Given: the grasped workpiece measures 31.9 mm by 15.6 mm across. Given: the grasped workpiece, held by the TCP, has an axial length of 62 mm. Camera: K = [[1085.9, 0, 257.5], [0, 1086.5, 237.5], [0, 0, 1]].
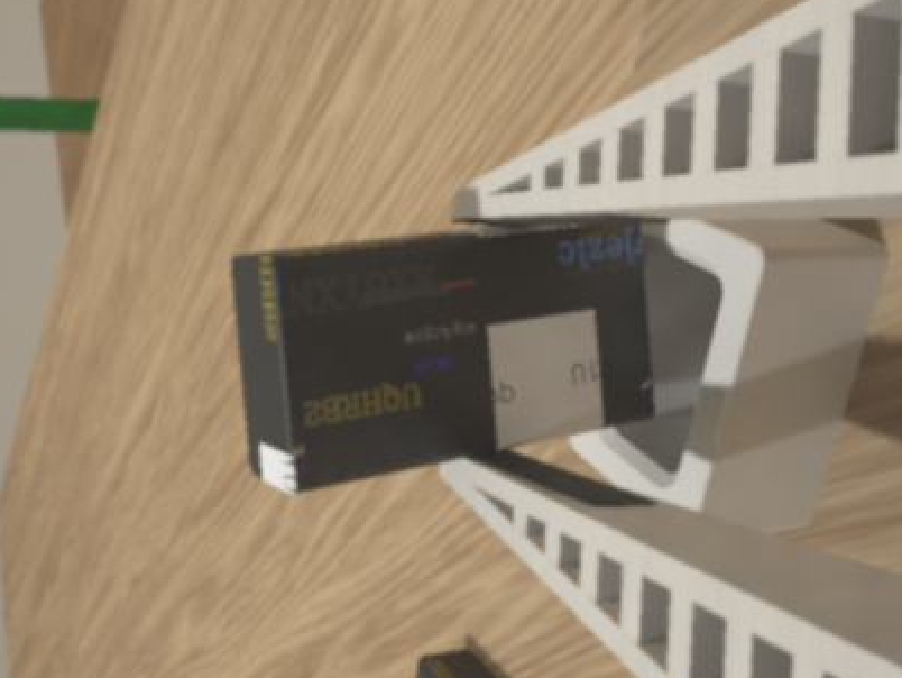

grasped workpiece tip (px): (614, 314)
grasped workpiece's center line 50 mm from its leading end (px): (335, 359)
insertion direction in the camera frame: [0.94, -0.01, 0.34]
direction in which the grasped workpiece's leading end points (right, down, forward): [0.92, -0.10, 0.39]
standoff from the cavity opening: 4 mm
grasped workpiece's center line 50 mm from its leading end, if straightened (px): (326, 326)
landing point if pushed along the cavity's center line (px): (636, 313)
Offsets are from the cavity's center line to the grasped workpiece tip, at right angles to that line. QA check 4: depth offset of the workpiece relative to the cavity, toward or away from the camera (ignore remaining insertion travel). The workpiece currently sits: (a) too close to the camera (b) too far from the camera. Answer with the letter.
b
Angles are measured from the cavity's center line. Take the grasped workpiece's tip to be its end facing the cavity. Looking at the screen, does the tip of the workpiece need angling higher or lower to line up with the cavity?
Lower
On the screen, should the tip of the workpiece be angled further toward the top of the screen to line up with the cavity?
No
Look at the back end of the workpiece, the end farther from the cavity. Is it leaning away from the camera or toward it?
Toward it
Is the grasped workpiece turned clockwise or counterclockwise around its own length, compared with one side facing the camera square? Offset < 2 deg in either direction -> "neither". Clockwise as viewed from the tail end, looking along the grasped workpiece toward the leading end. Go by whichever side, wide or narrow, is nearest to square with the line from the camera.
clockwise
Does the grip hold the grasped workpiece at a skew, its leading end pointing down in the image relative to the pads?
no
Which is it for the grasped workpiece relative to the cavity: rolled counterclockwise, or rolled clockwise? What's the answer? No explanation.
counterclockwise
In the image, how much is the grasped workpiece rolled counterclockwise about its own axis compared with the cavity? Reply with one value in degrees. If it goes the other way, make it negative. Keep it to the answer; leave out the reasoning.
19
